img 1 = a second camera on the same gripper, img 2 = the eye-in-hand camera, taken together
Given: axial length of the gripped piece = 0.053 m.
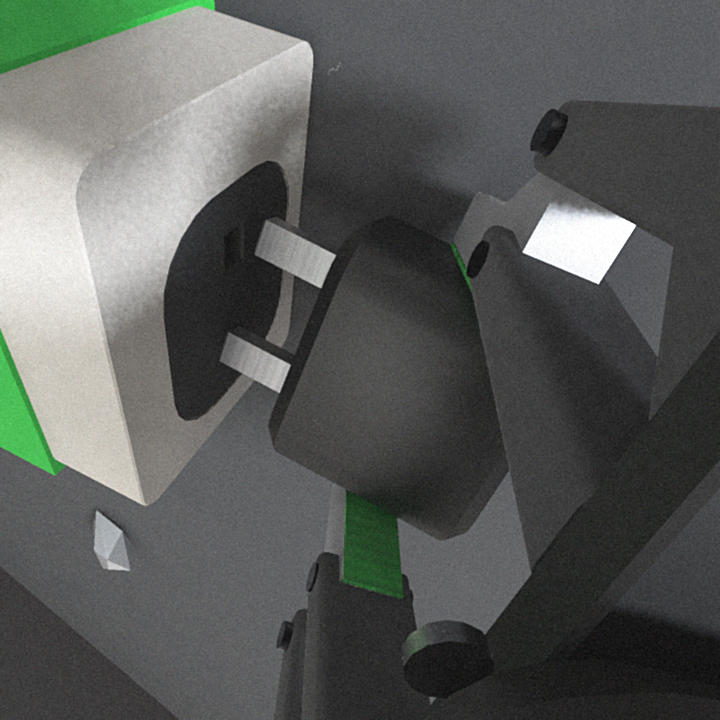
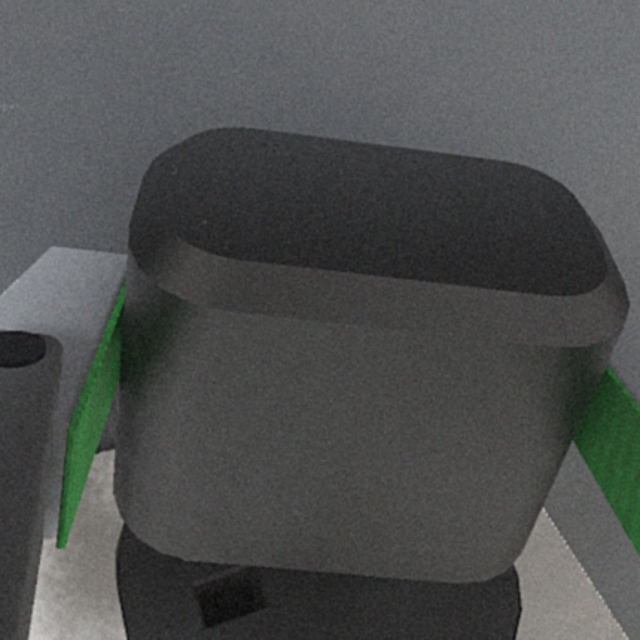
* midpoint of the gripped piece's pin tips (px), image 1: (244, 290)
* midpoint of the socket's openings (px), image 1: (234, 298)
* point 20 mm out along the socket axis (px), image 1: (334, 341)
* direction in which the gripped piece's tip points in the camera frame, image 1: [-0.88, -0.46, 0.10]
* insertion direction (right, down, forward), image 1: [-0.90, -0.39, 0.18]
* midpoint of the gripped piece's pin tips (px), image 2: (300, 556)
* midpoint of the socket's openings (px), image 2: (317, 563)
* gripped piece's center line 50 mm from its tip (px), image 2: (379, 231)
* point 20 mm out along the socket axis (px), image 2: (328, 460)
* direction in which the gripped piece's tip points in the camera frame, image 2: [-0.16, 0.86, 0.48]
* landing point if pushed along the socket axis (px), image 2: (299, 563)
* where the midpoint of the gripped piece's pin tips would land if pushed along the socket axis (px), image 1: (236, 287)
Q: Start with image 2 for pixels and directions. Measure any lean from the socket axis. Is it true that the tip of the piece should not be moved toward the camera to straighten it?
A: Yes
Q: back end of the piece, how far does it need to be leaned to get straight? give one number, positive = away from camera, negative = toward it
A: -3°
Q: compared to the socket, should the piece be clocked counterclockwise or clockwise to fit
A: counterclockwise
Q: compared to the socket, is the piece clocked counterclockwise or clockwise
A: clockwise
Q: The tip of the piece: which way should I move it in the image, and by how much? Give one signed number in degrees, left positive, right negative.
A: -5°
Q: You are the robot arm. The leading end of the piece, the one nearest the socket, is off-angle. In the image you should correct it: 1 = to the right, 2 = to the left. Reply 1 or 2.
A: 1
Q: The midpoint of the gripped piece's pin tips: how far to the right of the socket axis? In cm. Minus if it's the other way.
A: -0.21
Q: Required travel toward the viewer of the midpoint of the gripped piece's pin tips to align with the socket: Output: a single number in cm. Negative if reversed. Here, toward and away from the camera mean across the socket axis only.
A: -0.03
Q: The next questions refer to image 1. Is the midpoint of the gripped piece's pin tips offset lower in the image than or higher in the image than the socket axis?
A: higher
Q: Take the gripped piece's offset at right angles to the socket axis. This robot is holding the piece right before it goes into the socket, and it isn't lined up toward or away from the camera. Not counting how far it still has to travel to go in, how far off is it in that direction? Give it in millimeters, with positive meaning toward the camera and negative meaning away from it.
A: +1.0 mm
